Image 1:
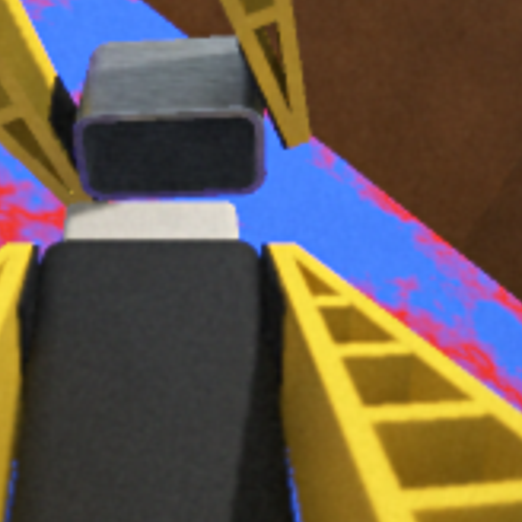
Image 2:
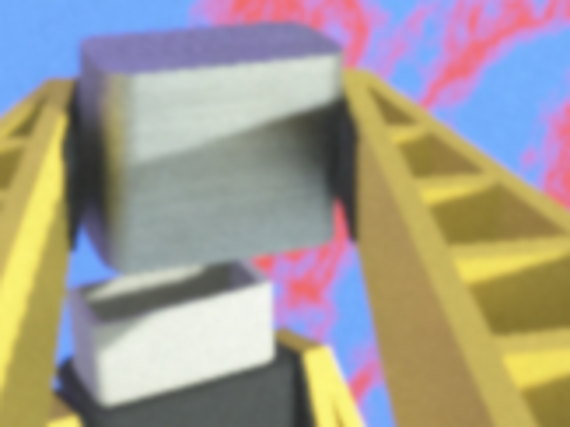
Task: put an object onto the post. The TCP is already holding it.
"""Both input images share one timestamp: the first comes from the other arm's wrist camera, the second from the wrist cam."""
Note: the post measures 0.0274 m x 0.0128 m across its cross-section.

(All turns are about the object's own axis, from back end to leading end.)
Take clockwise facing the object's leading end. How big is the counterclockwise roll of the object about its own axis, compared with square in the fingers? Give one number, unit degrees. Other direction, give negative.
-19
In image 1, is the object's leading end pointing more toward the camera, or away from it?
Toward
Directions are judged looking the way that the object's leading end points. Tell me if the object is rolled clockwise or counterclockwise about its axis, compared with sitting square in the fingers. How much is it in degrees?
19° counterclockwise
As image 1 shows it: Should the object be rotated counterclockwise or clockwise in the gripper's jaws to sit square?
Counterclockwise
